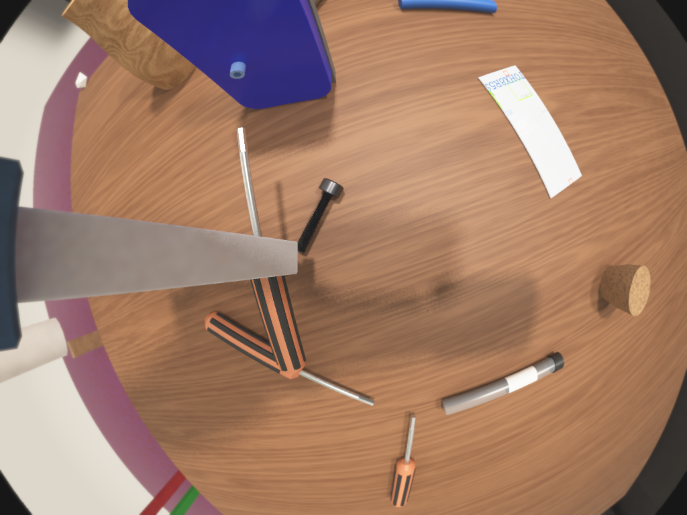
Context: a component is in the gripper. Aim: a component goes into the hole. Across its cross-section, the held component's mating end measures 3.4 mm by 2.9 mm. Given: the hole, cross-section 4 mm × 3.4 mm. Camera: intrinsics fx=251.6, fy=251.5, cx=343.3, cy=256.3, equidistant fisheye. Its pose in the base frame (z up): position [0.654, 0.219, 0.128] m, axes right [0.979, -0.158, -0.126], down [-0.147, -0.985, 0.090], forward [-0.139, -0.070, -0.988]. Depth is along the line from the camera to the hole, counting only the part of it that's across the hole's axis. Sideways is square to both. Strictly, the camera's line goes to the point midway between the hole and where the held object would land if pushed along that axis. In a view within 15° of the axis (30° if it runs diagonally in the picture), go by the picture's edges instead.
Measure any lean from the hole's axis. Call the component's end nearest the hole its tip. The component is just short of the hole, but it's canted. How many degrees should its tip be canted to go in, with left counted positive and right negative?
-10°

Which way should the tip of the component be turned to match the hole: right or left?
Right

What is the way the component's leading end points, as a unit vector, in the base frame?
[0.04, 0.98, 0.21]

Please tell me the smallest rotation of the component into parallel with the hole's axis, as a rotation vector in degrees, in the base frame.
[-12, 1, -4]

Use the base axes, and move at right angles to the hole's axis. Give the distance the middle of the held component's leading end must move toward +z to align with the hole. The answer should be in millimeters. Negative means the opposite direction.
-0.7

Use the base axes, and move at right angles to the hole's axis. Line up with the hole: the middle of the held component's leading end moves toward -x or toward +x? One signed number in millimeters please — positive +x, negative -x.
-5.0

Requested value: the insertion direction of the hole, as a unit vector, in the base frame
[0.12, 0.99, 0.00]

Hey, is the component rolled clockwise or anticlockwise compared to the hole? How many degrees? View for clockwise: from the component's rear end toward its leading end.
Hard to tell from this view: probably between 1° anticlockwise and 55° anticlockwise. A closer look or another angle would help.

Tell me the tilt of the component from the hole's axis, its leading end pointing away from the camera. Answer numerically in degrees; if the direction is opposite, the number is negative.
-8

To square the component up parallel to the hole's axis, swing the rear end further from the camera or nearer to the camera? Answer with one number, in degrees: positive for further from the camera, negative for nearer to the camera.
-8

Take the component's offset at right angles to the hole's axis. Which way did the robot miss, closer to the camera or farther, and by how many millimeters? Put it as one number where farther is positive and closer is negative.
-3.3 mm

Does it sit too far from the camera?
No.
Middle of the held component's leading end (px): (240, 128)
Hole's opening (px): (237, 74)
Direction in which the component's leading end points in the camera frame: [-0.14, -0.95, -0.28]
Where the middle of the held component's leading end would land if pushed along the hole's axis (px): (246, 70)
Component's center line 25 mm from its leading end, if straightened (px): (238, 189)
